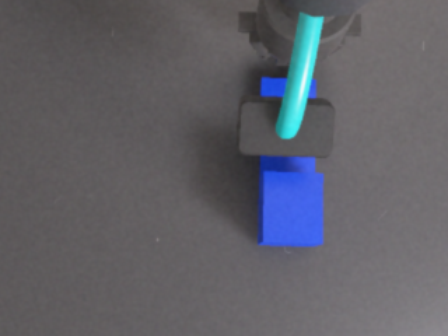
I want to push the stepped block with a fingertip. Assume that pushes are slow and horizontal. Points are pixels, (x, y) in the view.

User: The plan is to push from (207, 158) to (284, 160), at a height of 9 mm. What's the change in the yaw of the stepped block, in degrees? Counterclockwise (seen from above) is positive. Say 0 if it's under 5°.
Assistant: -27

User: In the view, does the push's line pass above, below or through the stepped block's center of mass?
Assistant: Above it

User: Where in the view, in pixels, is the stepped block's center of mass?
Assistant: (288, 186)

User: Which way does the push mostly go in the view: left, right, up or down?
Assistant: right
